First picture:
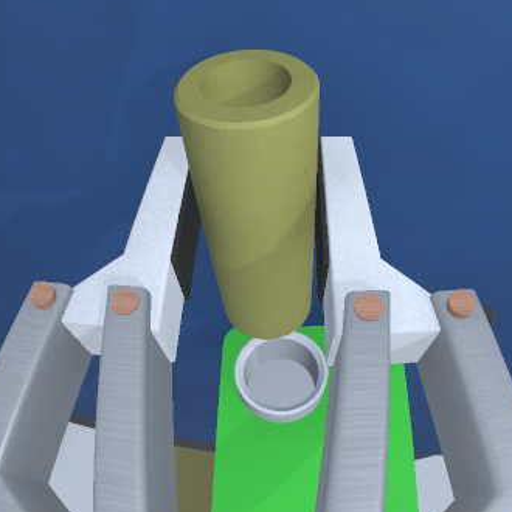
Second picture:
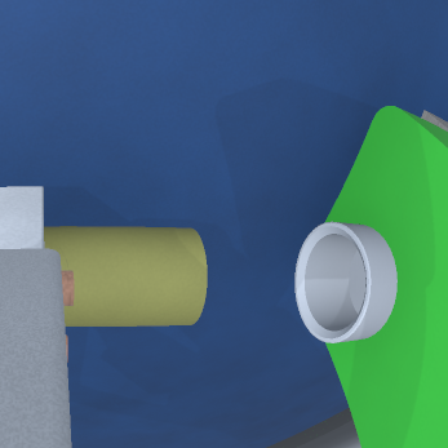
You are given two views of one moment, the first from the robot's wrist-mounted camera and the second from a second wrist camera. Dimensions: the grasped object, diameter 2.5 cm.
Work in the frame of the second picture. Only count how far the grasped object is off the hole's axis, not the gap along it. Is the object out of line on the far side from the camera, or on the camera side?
On the far side from the camera, 6.9 mm.
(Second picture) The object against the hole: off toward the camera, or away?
away
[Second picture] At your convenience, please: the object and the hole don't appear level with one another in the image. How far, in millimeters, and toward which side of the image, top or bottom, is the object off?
Toward the top, 1.9 mm
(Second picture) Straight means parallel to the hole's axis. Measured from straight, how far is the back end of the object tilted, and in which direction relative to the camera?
2°, away from the camera
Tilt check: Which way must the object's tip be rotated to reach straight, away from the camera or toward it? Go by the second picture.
The tip must be rotated 2° away from the camera.
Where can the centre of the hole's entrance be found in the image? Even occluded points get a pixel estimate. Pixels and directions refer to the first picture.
(281, 370)
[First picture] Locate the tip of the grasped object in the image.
(267, 300)
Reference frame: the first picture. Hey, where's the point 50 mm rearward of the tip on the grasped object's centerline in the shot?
(254, 174)
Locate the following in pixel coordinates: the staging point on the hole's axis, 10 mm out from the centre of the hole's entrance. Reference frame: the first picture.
(281, 360)
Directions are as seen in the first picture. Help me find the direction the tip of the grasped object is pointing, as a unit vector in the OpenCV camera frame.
[0.03, 0.71, 0.71]
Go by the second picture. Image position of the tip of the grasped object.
(189, 276)
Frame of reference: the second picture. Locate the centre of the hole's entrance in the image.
(328, 282)
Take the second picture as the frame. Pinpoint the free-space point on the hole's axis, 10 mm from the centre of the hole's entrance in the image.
(303, 282)
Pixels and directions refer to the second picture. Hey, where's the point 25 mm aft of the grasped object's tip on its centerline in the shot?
(94, 276)
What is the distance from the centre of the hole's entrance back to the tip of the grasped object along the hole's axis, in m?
0.0431 m
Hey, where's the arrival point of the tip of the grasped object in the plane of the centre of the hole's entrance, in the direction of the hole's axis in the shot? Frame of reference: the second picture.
(313, 276)
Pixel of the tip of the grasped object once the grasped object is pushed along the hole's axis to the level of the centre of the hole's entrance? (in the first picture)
(270, 355)
